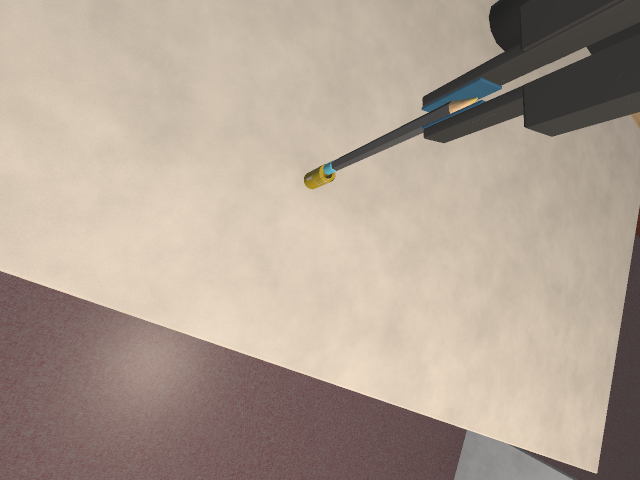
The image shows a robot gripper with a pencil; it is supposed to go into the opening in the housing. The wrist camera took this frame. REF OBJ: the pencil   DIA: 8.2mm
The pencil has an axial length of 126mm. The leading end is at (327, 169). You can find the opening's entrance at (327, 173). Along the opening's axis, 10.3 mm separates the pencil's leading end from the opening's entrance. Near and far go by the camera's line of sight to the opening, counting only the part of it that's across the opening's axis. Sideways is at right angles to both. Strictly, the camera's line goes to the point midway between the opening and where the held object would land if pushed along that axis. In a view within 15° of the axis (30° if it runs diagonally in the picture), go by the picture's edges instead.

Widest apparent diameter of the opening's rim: 11 px
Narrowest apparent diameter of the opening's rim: 9 px
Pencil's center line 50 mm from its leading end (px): (366, 151)
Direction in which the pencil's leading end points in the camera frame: [-0.47, 0.03, 0.88]
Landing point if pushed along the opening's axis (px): (321, 172)
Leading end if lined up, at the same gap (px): (334, 170)
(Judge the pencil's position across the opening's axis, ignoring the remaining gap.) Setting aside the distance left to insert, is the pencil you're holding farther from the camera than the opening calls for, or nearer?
Nearer
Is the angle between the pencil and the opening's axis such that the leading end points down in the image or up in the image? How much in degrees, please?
Up, 1°
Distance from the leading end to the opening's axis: 6.2 mm
